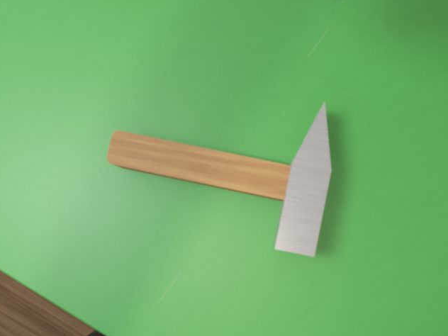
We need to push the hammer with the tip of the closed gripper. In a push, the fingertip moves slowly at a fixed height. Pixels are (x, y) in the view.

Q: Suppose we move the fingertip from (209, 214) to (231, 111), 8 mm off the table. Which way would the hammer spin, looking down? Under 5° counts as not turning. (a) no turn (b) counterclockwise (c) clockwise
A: c
